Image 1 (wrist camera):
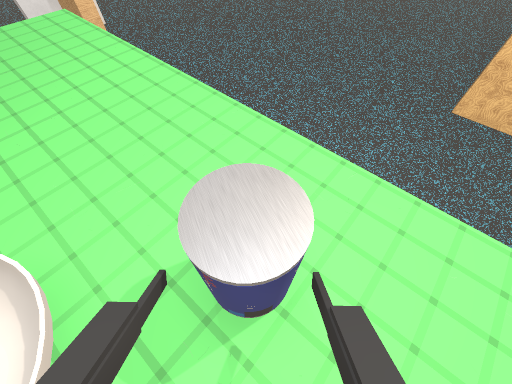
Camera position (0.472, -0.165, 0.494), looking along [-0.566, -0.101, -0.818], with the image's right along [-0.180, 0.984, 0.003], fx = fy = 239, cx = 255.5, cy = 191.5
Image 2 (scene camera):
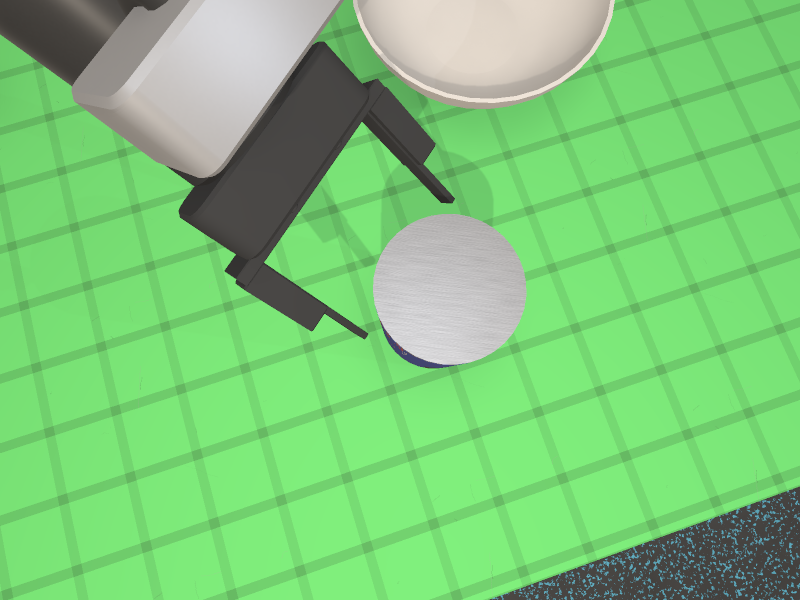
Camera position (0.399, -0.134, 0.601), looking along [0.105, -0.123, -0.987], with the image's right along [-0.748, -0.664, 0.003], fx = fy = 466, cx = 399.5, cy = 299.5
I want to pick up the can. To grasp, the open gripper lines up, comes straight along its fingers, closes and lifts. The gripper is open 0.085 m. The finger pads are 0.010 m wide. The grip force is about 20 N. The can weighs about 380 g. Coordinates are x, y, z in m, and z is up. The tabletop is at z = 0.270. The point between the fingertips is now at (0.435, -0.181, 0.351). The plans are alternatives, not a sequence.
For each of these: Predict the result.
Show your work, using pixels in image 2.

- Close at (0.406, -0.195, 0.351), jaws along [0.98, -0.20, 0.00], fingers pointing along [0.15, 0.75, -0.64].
Open fingertips: (416, 223) and (512, 345)
Their height above the table: 0.081 m
Way in: clear.
The fingers overlap it by 0.035 m from their tips.
Width at the pads: 0.070 m
Once gripped, the pads press on it about 20° from head-on.
Weight: about 380 g
Center of mass: (439, 304)
The pads can hold that.
Answer: It's held firmly, and lifts cleanly.

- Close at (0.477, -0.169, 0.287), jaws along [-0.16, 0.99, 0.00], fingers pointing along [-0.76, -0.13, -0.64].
Open fingertips: (313, 312) and (380, 211)
Their height above the table: 0.017 m
Way in: clear.
Between the pads: nothing. They close 0.046 m to the side of it.
Answer: The fingers miss it, and close on air.

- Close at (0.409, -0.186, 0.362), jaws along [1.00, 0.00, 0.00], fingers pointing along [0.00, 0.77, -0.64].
Open fingertips: (389, 235) and (513, 341)
Their height above the table: 0.092 m
Way in: clear.
The fingers overlap it by 0.035 m from their tips.
Width at the pads: 0.073 m
Once gripped, the pads press on it head-on.
Weight: about 380 g
Center of mass: (439, 304)
The pads can hold that.
Answer: It's held firmly, and lifts cleanly.

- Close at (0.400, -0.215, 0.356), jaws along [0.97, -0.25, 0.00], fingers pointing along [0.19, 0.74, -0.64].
Open fingertips: (452, 198) and (544, 326)
Their height above the table: 0.086 m
Way in: clear.
The fingers overlap it by 0.007 m from their tips.
They meet a corner or a slope.
That's too steep for friction to hold.
Answer: It slips out as the fingers close.

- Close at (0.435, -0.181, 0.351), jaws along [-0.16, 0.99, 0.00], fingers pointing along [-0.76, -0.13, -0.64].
Open fingertips: (364, 331) and (446, 203)
Their height above the table: 0.081 m
Way in: clear.
The fingers overlap it by 0.018 m from their tips.
They meet a corner or a slope.
That's too steep for friction to hold.
Answer: It slips out as the fingers close.

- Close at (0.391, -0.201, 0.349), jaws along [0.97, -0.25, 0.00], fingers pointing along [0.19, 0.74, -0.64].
Open fingertips: (446, 231) and (536, 358)
Their height above the table: 0.079 m
Way in: a finger hits the can at (444, 230).
Answer: A finger hits the can on the way in.
